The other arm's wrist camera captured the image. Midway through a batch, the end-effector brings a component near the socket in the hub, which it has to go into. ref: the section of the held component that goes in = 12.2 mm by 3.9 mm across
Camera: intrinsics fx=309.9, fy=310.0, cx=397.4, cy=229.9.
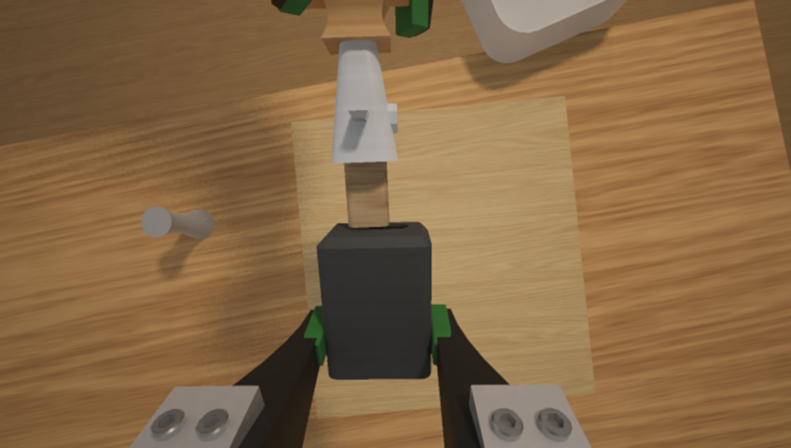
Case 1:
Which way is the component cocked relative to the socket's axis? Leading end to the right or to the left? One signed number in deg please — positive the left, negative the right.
-0.6
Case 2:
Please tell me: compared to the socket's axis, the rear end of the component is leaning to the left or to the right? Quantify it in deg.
0.6 degrees left
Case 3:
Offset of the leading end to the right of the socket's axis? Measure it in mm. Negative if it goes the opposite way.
-5
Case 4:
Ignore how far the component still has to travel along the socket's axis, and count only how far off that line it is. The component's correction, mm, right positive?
5 mm
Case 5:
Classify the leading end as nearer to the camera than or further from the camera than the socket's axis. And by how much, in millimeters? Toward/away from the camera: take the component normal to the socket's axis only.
2 mm nearer
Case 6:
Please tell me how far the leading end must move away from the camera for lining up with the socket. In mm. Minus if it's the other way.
2
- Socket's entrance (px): (385, 226)
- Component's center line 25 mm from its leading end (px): (363, 137)
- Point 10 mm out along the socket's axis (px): (384, 193)
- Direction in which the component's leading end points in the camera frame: [0.04, 0.97, 0.23]
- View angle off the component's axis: 77.8 degrees
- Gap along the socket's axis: 1 mm
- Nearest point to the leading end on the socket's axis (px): (385, 223)
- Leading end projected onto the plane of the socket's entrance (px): (369, 228)
